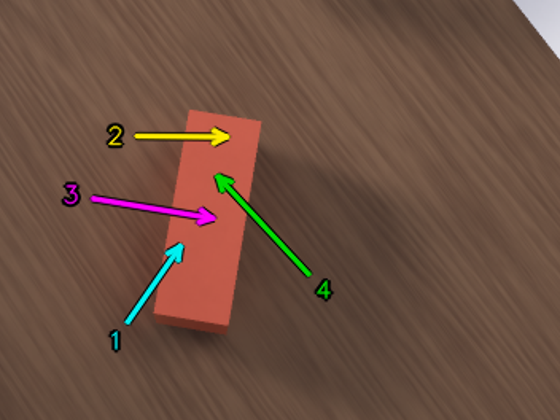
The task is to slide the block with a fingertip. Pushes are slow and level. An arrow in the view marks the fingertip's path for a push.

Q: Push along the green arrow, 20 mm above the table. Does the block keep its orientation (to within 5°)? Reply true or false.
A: false
